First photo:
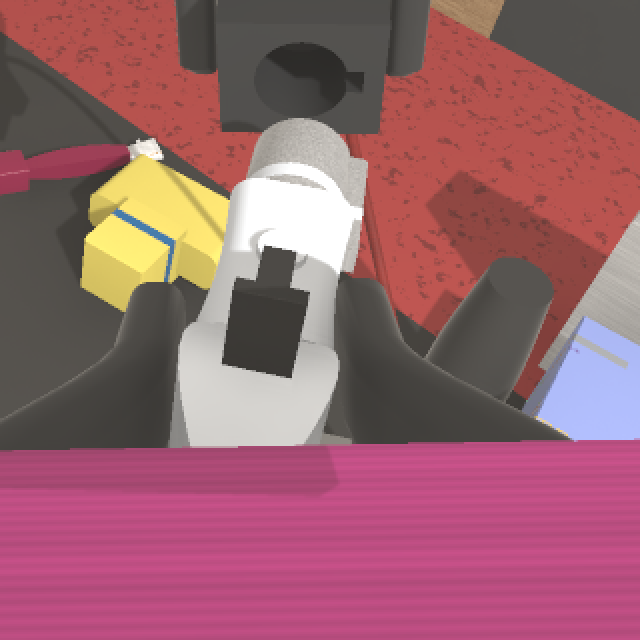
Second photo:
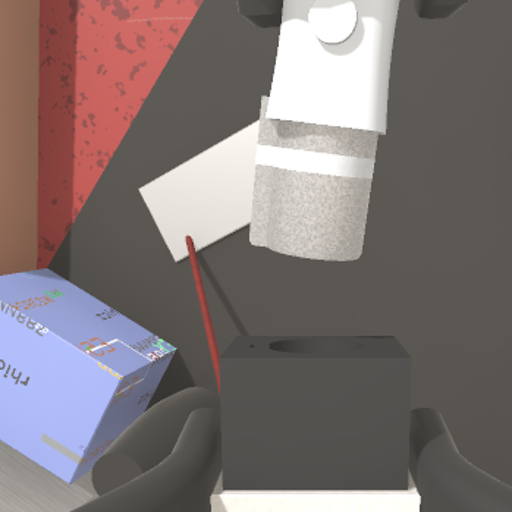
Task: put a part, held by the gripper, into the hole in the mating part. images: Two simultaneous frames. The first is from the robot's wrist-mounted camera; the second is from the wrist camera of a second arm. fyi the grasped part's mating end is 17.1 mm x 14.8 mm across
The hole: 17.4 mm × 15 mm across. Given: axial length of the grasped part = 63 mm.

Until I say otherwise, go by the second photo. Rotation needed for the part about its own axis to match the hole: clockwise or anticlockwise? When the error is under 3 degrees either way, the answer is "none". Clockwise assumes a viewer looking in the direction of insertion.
anticlockwise
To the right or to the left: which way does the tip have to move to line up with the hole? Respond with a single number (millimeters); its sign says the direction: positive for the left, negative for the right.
0
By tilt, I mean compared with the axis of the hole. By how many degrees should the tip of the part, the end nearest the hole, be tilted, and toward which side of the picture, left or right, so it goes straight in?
7° to the right
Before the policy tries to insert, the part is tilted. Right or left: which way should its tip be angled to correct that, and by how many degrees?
Right, 7 degrees
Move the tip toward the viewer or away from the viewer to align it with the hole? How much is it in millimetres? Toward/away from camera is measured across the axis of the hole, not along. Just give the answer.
toward, 3 mm
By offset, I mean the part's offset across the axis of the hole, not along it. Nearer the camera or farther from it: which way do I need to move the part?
Nearer the camera.
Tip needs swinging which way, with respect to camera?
Toward the camera.
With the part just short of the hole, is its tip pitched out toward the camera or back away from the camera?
Back away from the camera
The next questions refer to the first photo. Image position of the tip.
(302, 157)
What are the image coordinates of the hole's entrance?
(301, 81)
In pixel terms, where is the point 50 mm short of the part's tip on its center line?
(248, 416)
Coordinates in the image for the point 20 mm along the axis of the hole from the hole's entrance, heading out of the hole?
(300, 167)
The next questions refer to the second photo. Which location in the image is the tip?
(313, 251)
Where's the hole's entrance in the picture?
(315, 345)
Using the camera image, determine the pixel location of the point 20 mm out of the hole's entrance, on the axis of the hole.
(315, 211)
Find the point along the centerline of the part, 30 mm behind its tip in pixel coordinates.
(338, 38)
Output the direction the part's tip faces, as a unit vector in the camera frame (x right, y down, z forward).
[-0.12, 0.94, 0.31]
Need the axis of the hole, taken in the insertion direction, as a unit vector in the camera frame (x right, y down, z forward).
[0.00, 0.98, 0.19]
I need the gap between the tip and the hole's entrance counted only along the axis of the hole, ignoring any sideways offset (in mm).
14 mm
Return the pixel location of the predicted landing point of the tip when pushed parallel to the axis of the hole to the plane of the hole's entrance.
(313, 342)
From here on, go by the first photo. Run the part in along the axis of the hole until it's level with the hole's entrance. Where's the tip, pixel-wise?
(302, 98)
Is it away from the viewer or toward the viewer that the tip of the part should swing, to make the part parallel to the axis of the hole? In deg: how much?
toward, 7 degrees
